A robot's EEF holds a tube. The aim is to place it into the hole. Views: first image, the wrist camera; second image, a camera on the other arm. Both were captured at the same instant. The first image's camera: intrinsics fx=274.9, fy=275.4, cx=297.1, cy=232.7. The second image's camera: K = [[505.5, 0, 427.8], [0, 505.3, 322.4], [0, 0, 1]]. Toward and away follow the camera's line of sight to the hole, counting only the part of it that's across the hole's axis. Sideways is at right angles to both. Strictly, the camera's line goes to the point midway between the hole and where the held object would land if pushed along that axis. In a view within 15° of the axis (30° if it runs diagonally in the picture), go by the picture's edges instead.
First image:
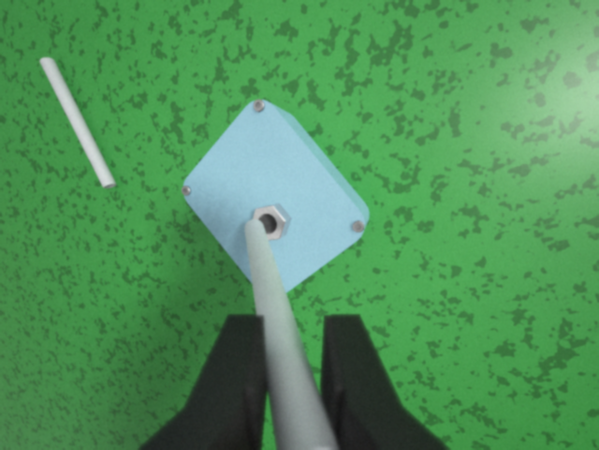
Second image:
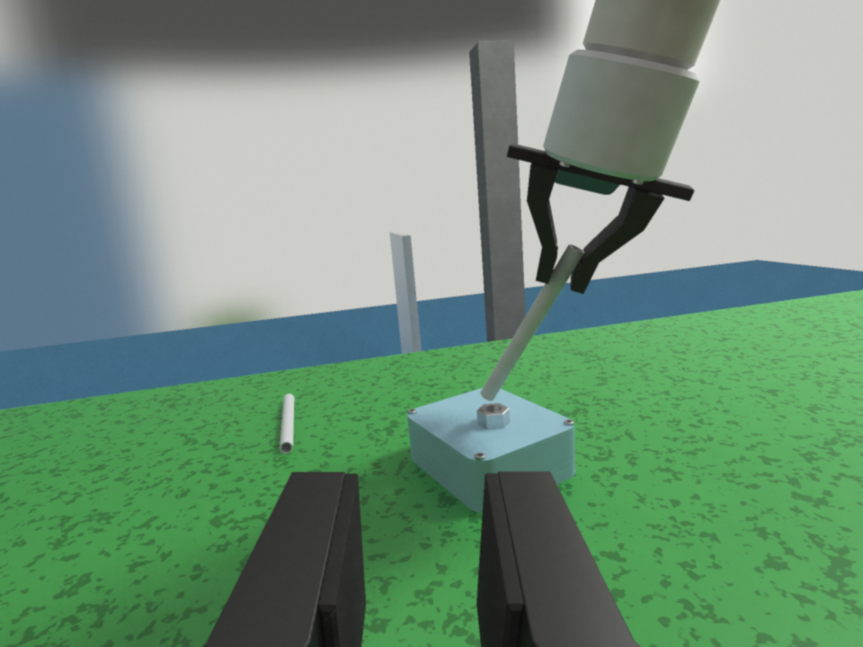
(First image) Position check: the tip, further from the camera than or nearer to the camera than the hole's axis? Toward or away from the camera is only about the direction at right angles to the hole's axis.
further
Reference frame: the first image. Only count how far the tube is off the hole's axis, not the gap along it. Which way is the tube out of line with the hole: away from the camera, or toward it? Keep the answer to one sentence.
It is out of line away from the camera.
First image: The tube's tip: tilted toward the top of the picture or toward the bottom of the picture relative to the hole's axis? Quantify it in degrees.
up, 20 degrees
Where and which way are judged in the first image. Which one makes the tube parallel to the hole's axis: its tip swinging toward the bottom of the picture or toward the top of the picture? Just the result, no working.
down
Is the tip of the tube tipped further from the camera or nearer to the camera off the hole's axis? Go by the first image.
further
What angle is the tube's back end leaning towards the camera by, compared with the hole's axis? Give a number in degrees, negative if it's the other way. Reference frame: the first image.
26
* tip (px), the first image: (254, 228)
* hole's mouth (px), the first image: (267, 223)
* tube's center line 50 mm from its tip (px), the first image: (266, 279)
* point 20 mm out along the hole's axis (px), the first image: (249, 231)
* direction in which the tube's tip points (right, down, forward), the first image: [-0.22, -0.36, 0.91]
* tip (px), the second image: (487, 395)
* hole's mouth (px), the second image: (492, 408)
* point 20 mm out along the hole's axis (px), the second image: (491, 378)
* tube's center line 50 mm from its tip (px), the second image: (525, 332)
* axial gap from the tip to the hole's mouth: 9.1 mm
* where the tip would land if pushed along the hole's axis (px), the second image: (487, 409)
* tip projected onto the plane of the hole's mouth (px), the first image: (262, 225)
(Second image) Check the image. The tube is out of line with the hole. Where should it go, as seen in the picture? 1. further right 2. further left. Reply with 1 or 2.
1
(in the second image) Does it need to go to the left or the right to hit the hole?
right
